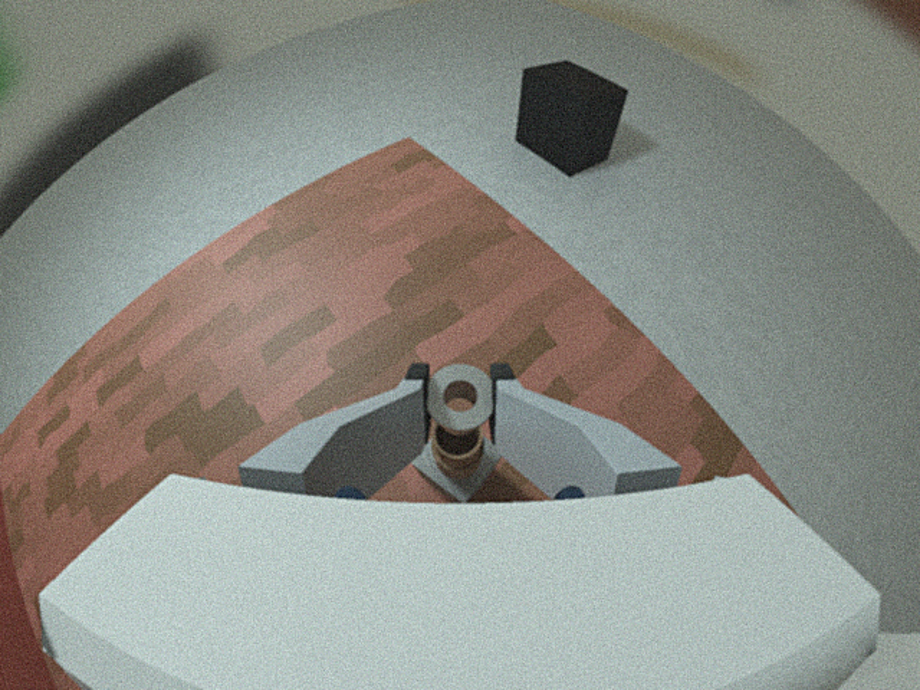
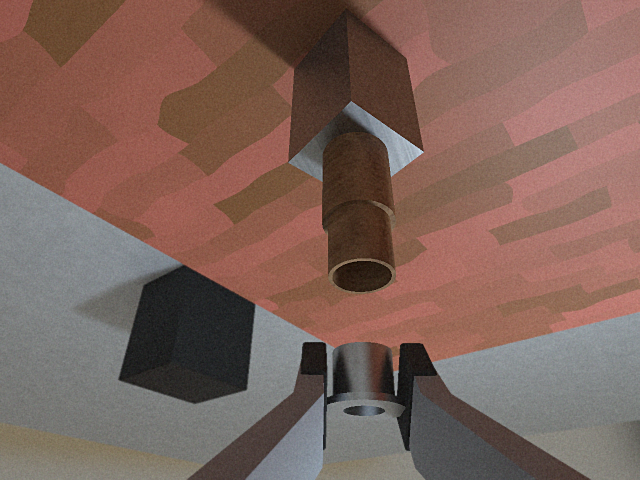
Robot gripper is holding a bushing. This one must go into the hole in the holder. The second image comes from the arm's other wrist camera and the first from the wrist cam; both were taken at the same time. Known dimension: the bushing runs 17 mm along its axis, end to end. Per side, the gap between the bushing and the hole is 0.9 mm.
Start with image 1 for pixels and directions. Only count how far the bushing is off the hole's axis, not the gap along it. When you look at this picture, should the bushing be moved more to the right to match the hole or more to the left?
left
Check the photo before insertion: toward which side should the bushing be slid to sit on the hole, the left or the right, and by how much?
The left, 1 mm
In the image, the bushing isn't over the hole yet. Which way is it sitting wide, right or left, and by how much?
Right, 1 mm
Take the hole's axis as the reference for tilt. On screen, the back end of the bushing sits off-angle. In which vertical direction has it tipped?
Up
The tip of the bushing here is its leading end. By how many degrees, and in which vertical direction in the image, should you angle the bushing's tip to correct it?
2° up
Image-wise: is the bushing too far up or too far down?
Too far up
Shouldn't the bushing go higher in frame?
No
